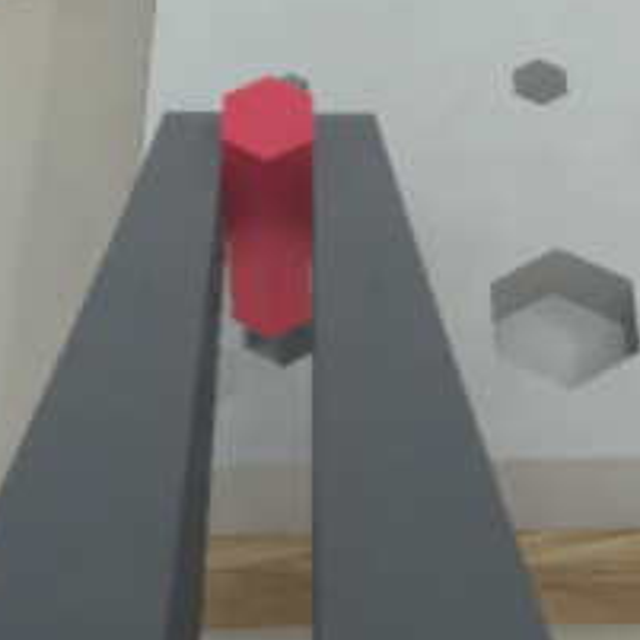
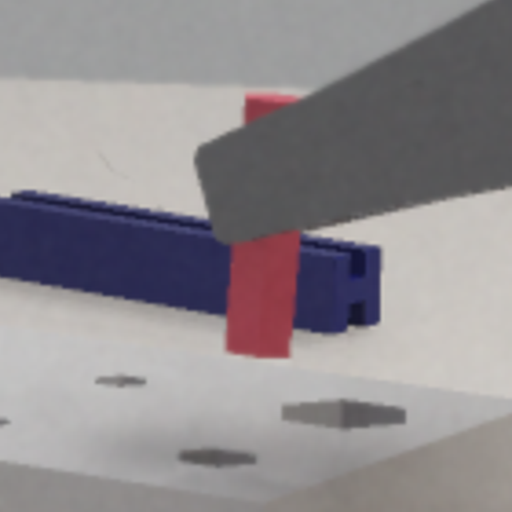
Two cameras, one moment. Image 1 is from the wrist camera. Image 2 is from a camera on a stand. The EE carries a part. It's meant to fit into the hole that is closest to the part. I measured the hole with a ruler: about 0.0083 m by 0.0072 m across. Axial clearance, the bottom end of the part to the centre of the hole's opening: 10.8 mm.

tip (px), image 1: (270, 298)
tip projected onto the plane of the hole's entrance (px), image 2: (254, 463)
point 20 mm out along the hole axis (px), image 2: (223, 250)
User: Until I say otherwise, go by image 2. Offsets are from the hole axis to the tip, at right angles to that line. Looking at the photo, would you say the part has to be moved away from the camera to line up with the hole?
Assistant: Yes
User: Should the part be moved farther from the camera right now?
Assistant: Yes
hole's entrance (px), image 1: (284, 323)
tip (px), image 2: (257, 352)
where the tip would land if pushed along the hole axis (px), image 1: (281, 365)
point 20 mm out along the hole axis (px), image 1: (265, 189)
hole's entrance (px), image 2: (218, 457)
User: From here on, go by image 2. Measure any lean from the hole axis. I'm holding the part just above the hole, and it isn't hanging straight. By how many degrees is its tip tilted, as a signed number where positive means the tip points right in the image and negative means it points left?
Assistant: -3°
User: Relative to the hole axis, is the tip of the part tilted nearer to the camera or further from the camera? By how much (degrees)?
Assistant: nearer, 3°
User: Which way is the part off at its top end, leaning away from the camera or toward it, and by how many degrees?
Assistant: Away from the camera, 3°
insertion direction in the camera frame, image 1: [0.06, 0.61, 0.79]
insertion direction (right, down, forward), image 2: [0.00, 0.97, 0.23]
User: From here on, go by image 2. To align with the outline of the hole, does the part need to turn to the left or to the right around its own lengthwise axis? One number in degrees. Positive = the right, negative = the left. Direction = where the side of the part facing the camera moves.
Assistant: 0
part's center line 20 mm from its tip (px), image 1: (268, 152)
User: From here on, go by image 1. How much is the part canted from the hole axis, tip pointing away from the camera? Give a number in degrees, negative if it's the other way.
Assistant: 2
